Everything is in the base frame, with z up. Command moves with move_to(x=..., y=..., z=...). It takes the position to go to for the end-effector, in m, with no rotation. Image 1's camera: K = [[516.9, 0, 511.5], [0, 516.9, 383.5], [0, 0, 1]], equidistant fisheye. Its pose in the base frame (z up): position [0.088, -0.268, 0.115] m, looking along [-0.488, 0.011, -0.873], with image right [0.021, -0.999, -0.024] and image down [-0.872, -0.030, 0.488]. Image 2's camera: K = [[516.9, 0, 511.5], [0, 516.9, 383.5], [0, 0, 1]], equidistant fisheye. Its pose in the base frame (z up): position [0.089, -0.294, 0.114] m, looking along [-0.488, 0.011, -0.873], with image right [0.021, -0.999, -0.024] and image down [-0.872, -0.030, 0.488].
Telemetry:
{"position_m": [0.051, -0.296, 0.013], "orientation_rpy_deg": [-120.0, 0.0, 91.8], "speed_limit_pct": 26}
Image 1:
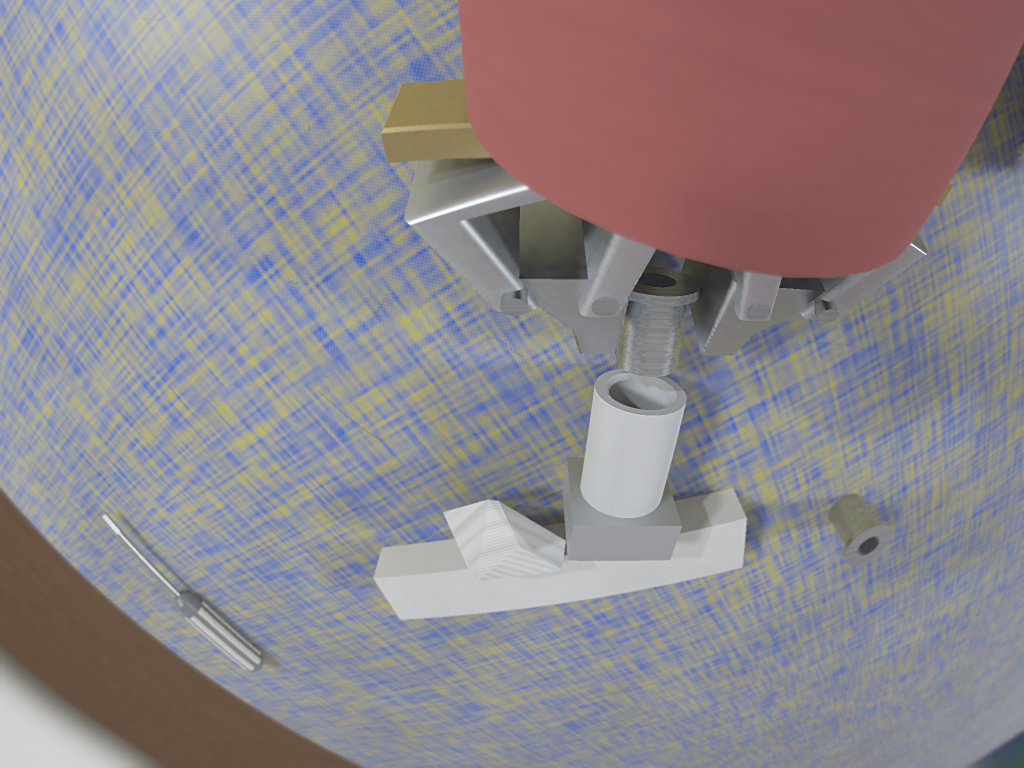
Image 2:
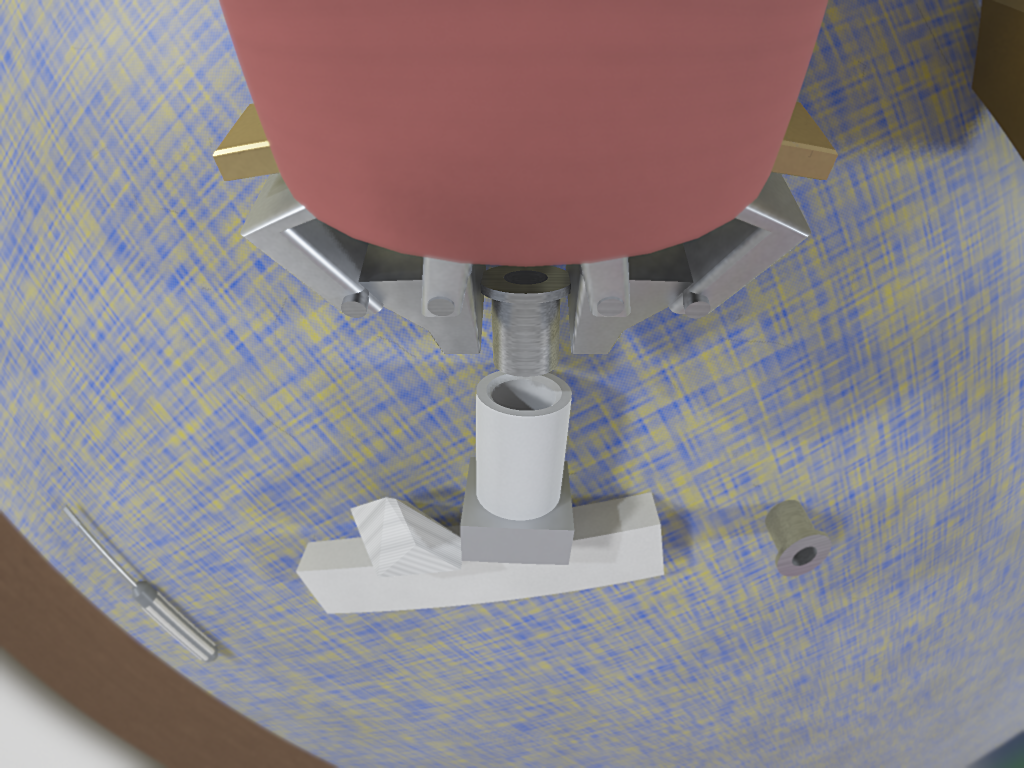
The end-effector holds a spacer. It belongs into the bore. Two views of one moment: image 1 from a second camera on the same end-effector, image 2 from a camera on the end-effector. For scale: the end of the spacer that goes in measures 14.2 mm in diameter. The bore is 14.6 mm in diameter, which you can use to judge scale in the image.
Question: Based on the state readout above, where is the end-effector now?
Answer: [0.051, -0.296, 0.013]
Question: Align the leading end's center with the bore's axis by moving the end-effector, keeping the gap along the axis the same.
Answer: move_to(x=0.051, y=-0.296, z=0.013)
